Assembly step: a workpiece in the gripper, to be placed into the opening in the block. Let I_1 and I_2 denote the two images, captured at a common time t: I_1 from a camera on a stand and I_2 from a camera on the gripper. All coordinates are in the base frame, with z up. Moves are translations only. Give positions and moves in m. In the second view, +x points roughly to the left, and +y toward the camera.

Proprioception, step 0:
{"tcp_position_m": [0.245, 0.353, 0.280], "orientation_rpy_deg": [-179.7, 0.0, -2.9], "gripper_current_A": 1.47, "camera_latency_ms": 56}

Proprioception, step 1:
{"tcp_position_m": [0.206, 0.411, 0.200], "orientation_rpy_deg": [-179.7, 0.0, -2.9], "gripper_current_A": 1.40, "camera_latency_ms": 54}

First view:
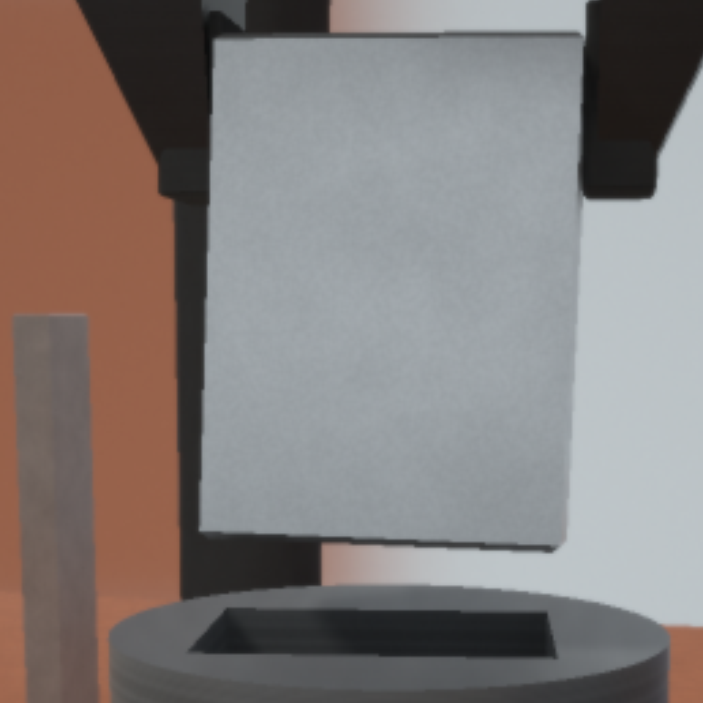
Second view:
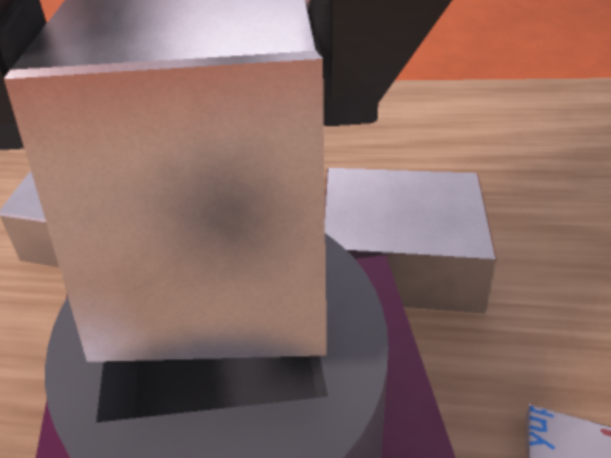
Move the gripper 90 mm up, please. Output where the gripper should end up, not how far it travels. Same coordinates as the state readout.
[0.206, 0.411, 0.290]
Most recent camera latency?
54 ms
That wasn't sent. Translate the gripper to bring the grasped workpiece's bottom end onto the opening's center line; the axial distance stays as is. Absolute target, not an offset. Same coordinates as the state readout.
[0.208, 0.412, 0.200]
